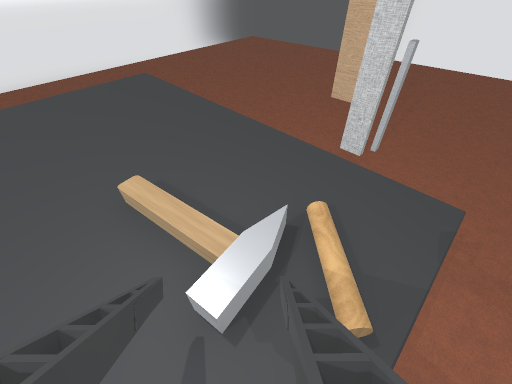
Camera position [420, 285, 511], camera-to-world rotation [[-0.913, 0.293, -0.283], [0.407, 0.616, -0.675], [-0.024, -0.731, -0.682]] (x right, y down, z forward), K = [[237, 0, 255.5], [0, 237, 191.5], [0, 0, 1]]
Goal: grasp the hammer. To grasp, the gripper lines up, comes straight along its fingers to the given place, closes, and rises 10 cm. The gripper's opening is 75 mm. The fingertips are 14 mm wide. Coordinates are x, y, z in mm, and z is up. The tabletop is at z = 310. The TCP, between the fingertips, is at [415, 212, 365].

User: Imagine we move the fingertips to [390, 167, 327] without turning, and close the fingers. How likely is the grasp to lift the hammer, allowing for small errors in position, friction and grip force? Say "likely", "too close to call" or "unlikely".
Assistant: too close to call

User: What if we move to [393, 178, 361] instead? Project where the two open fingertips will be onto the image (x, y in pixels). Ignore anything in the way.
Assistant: [186, 239] and [284, 237]

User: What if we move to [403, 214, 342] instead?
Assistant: [189, 297] and [294, 296]
